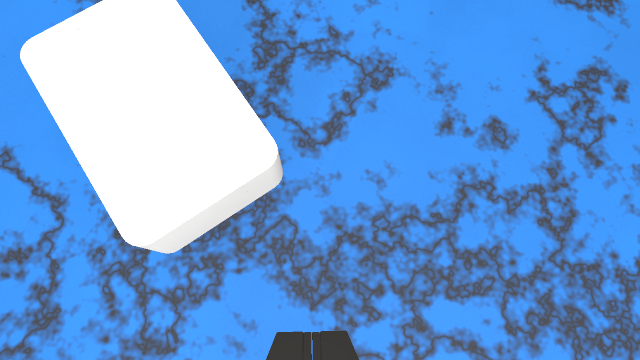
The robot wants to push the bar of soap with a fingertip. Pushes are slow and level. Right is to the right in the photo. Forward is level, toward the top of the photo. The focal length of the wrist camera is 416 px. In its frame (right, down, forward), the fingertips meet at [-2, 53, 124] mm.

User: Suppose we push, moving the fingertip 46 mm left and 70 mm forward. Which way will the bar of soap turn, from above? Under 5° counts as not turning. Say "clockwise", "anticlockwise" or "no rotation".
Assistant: no rotation

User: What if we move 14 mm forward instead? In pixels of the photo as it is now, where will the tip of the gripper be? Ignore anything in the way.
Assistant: [312, 309]
